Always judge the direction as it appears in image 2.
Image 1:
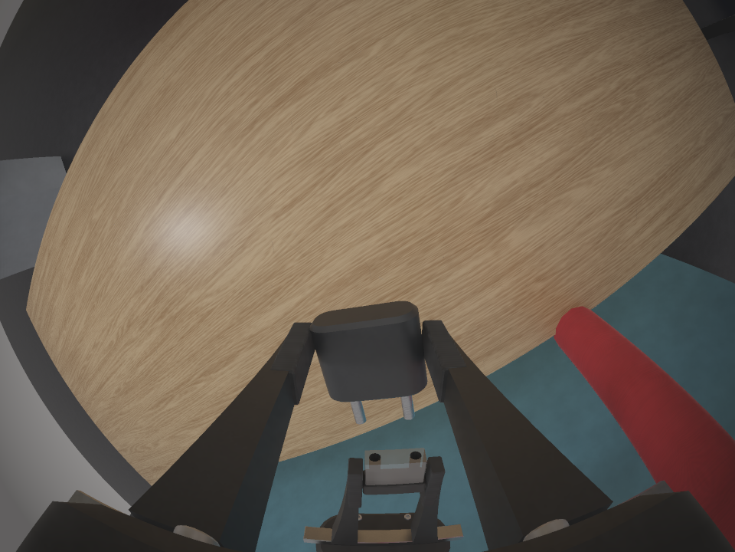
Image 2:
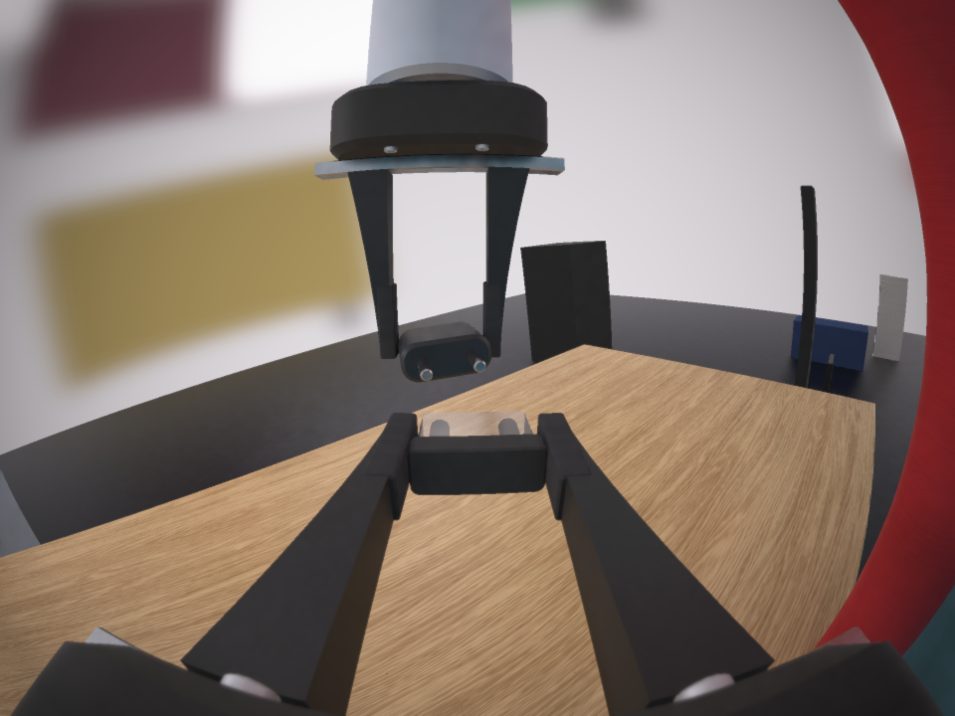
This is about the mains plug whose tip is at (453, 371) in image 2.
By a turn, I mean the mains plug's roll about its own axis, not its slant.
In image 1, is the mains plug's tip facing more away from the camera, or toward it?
Away
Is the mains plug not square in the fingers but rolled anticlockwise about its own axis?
Yes
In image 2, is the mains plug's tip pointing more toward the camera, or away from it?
Toward
